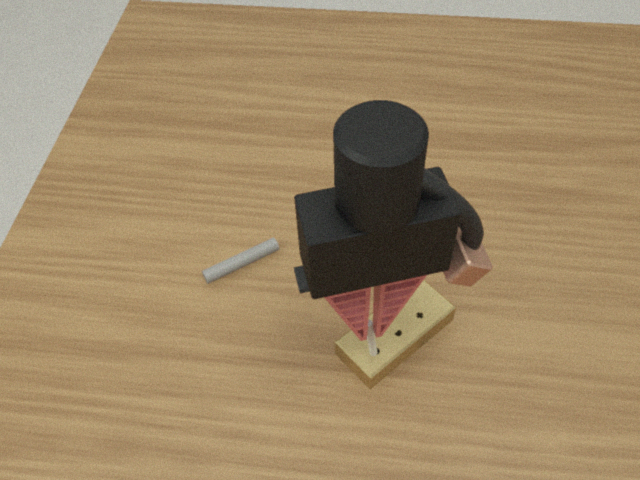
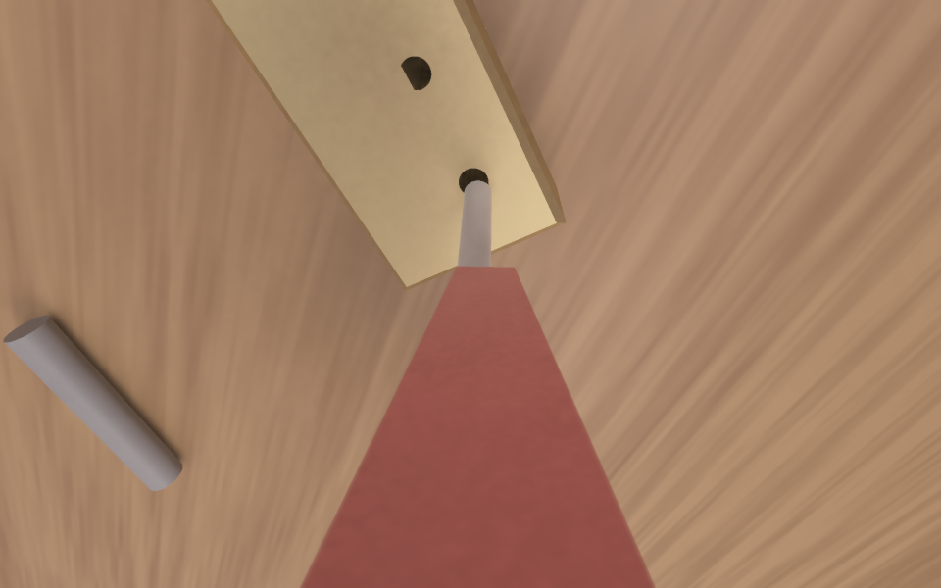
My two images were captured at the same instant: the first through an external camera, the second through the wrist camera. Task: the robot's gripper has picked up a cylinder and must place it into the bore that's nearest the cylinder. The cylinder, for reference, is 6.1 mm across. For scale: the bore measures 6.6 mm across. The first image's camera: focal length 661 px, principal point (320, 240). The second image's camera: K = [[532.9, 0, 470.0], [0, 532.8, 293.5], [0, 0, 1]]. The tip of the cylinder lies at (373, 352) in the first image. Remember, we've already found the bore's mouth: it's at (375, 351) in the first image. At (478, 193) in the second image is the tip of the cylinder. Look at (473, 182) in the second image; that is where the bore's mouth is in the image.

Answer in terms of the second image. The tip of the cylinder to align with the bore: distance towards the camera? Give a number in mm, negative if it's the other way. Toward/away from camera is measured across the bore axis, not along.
2.2

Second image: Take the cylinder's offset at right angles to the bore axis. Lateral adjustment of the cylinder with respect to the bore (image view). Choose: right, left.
Left

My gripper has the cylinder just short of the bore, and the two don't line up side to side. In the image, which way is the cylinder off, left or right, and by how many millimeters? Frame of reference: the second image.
Right, 1.1 mm

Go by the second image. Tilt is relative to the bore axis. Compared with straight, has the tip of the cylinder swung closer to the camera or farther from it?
closer

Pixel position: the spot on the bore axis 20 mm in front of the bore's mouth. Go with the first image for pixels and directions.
(376, 339)

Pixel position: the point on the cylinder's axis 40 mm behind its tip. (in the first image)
(369, 329)

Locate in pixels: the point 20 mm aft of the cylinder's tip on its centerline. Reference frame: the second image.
(475, 245)

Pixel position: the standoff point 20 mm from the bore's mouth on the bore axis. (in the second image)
(470, 223)

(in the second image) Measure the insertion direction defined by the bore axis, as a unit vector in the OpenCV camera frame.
[0.03, -0.56, 0.83]

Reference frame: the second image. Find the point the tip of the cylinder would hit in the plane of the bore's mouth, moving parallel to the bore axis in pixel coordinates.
(478, 192)

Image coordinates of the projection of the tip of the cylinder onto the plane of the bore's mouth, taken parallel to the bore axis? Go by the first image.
(373, 352)
